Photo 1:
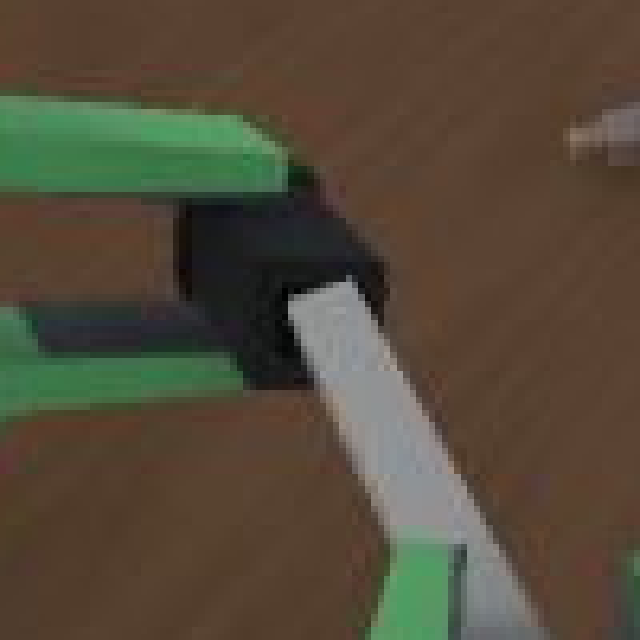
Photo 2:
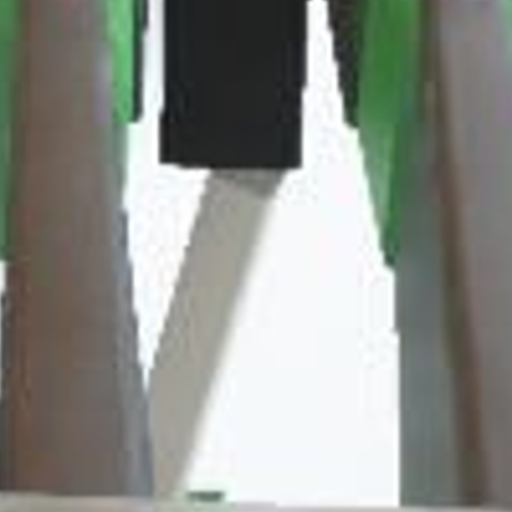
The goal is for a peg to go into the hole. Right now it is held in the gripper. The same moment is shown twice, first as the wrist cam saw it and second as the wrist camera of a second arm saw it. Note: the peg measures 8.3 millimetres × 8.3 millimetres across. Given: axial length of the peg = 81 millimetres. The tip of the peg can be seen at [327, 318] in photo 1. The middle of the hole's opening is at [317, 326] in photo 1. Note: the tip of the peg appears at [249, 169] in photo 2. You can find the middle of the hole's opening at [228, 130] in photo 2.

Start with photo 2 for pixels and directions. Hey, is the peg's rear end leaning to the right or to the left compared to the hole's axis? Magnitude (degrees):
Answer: 12° left
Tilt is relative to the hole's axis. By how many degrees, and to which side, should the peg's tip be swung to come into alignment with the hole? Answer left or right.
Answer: 12 degrees, left
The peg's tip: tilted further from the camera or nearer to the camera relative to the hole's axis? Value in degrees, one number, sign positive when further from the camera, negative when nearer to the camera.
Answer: -2
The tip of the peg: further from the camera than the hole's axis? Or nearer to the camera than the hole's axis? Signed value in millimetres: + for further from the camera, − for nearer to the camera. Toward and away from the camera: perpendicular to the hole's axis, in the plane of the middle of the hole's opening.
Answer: 0
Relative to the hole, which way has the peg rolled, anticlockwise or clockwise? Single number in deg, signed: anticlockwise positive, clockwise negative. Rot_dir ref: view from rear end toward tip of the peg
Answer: 22
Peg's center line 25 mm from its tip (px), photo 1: [388, 437]
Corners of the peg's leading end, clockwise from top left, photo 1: [285, 301], [352, 277], [368, 334], [303, 358]
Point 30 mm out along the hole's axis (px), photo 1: [385, 416]
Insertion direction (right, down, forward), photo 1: [-0.31, -0.44, 0.85]
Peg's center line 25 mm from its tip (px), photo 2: [200, 329]
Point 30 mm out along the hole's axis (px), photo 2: [220, 337]
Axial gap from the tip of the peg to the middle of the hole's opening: 5 mm
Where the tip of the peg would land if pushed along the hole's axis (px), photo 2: [251, 132]
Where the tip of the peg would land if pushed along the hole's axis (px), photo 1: [317, 305]
